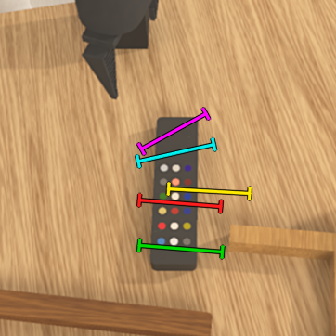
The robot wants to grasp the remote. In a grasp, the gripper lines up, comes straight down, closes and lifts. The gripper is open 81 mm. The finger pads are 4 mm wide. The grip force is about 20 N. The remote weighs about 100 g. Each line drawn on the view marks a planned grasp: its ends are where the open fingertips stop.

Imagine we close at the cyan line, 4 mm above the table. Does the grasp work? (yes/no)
yes
